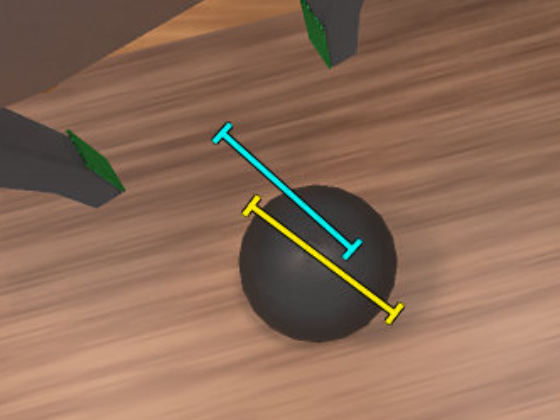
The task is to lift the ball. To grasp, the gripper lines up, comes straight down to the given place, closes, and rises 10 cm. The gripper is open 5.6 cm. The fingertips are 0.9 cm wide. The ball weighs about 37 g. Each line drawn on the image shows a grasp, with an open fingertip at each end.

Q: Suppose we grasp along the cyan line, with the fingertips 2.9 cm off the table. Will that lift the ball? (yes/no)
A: no
